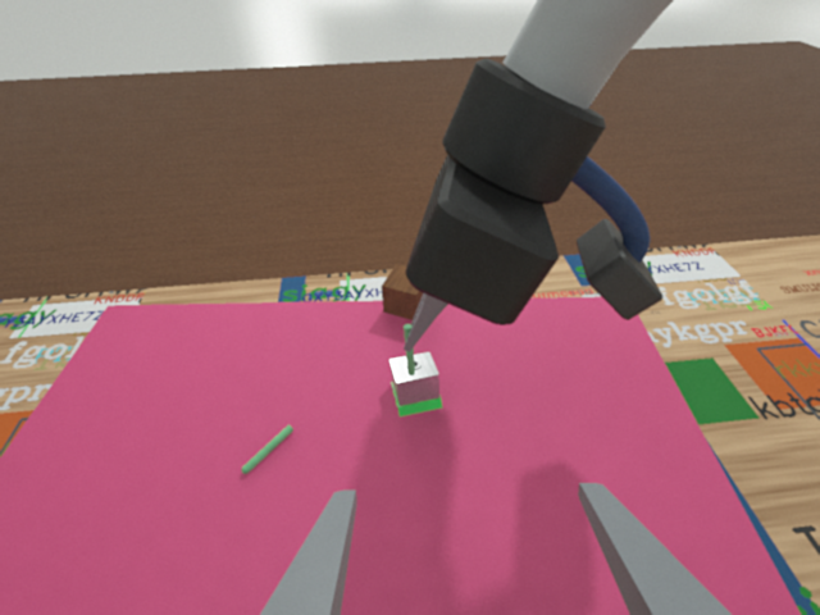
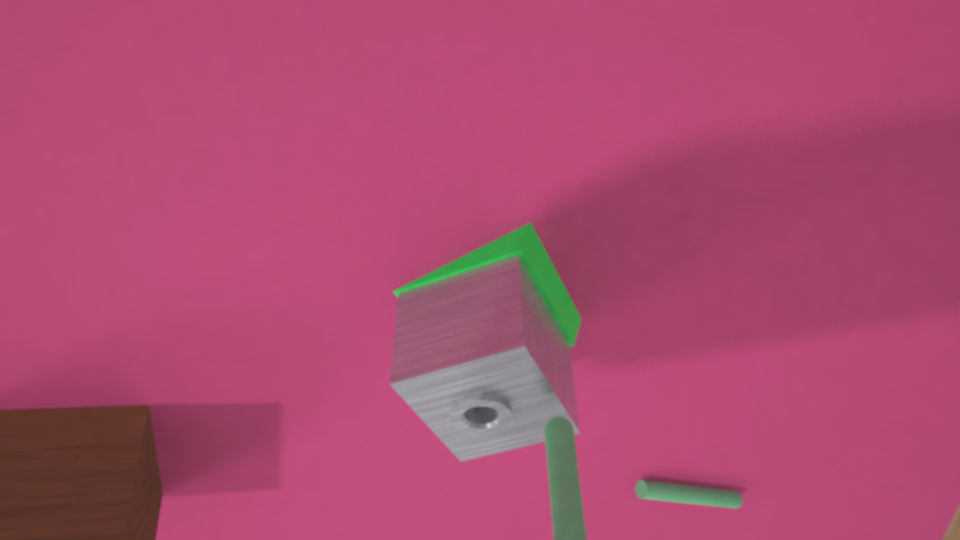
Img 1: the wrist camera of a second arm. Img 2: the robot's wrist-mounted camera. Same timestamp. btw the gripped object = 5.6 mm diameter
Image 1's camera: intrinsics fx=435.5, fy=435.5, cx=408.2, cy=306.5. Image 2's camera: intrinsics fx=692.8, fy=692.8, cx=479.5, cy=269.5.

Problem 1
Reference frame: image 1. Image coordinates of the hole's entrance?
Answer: (413, 363)
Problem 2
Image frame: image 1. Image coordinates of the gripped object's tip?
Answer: (411, 375)
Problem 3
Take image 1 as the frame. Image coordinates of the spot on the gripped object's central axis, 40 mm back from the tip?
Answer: (408, 330)
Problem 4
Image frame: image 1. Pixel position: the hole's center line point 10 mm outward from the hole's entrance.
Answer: (412, 353)
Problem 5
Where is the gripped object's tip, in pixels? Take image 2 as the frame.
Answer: (557, 419)
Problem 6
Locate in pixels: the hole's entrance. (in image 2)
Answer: (481, 417)
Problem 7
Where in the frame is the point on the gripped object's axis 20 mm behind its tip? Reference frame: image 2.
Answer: (567, 517)
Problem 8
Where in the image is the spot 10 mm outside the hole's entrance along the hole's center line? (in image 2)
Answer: (481, 463)
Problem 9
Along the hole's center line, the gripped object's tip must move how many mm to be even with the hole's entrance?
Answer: 1.6 mm
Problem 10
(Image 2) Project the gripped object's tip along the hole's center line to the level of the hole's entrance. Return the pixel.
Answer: (557, 412)
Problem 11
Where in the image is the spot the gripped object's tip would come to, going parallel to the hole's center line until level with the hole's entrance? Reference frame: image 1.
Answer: (411, 377)
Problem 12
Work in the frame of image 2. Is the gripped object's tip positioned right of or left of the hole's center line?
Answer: Right
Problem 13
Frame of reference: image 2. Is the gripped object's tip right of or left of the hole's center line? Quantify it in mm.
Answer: Right, 15.0 mm
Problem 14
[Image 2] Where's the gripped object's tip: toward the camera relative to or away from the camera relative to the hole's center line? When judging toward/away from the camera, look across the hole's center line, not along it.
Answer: Toward
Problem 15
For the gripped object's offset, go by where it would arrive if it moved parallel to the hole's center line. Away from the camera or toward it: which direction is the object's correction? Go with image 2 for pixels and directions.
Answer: Away from the camera.
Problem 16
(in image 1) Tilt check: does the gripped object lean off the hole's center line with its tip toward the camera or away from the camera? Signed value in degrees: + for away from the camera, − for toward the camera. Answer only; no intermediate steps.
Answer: 0
